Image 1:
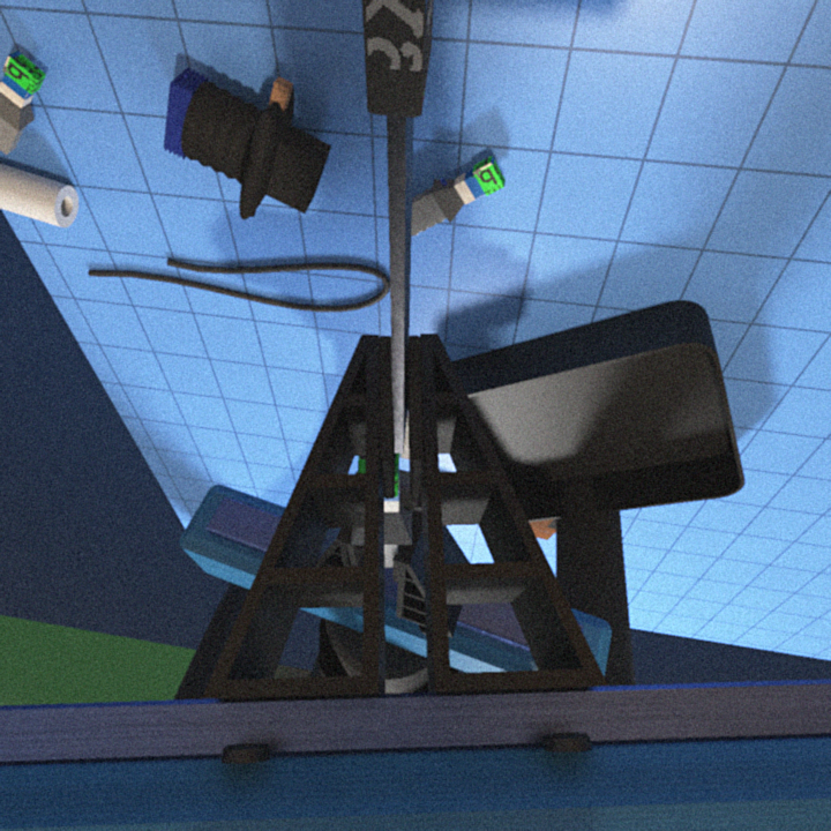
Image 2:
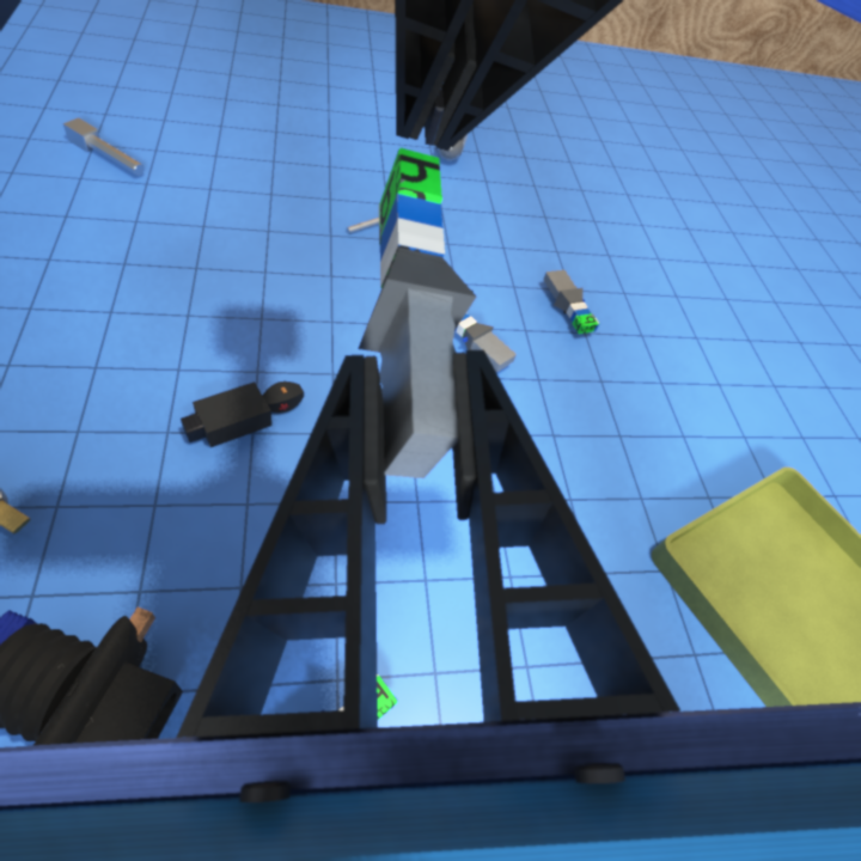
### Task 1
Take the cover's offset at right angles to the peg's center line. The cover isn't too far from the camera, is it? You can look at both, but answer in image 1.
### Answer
Yes, it is.

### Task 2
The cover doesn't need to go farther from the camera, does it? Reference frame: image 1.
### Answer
No, it doesn't.

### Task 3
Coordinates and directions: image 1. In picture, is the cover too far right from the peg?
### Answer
No
